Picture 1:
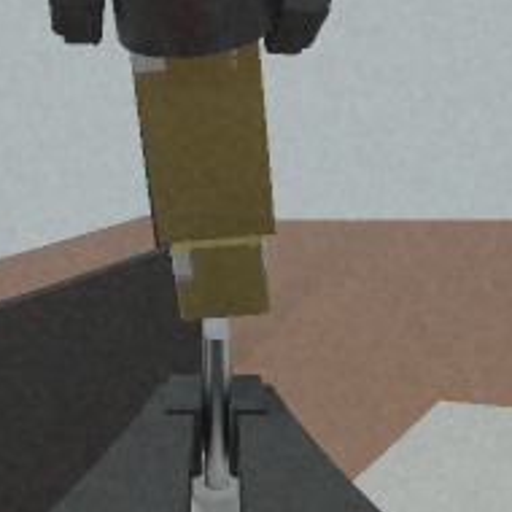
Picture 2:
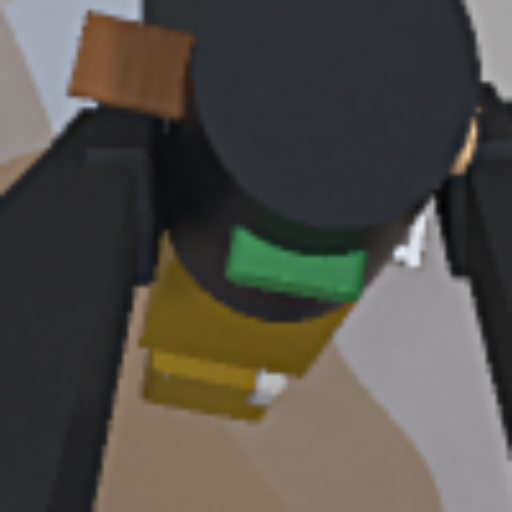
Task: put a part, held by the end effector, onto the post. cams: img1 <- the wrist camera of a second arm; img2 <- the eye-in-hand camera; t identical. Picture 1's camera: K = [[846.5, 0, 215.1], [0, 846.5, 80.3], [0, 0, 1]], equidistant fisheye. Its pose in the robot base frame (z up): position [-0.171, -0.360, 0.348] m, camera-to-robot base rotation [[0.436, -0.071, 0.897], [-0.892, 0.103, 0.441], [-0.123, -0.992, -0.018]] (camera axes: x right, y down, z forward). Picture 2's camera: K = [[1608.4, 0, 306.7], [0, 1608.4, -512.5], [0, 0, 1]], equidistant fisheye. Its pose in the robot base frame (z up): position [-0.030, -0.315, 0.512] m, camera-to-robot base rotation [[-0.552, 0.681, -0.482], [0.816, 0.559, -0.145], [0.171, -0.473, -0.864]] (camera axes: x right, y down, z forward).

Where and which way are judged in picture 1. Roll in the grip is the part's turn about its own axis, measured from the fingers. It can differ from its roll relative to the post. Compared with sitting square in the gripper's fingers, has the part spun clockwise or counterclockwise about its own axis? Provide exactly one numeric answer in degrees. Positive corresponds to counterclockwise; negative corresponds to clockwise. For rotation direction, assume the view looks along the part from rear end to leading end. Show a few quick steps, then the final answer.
Across its leading end, its midline runs from (184, 280) to (267, 273)
Square in the fingers, that would run from (184, 283) to (267, 270)
So it's rolled about 8° clockwise
Final answer: -8
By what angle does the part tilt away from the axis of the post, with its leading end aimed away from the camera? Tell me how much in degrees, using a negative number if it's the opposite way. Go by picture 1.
19
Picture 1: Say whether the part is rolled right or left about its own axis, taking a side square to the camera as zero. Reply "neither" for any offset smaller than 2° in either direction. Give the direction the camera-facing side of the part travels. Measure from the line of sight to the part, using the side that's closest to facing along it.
left
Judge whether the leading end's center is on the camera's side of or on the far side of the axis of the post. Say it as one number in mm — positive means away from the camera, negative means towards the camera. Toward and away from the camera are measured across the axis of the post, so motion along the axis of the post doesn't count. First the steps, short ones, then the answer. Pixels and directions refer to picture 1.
Leading end at (225, 277), post at (215, 326)
Gap along the axis ≈ 8.1 mm
Pushed straight on, it lands at (225, 320)
Its miss has a component of 6.3 px away from the camera
Scale that way ≈ 1.71 px/mm
Offset = 6.3 / 1.71 = 3.7 mm
Final answer: 3.7
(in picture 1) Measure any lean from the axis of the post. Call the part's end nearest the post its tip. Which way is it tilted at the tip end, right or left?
right
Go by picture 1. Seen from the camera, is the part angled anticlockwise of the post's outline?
No
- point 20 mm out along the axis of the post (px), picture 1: (215, 214)
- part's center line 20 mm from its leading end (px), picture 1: (214, 177)
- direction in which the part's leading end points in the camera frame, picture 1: [0.10, 0.93, 0.34]
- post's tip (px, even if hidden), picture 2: (234, 294)
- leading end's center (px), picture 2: (215, 319)
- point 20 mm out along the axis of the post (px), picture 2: (235, 290)
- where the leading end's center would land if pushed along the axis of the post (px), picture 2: (216, 320)
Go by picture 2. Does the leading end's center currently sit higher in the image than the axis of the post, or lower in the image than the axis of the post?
lower
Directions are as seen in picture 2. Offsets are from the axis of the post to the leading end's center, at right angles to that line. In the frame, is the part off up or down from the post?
down
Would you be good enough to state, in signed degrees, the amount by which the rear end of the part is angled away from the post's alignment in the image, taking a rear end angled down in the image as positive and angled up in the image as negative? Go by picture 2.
-18°
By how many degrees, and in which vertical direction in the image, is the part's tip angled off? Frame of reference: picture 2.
18° down
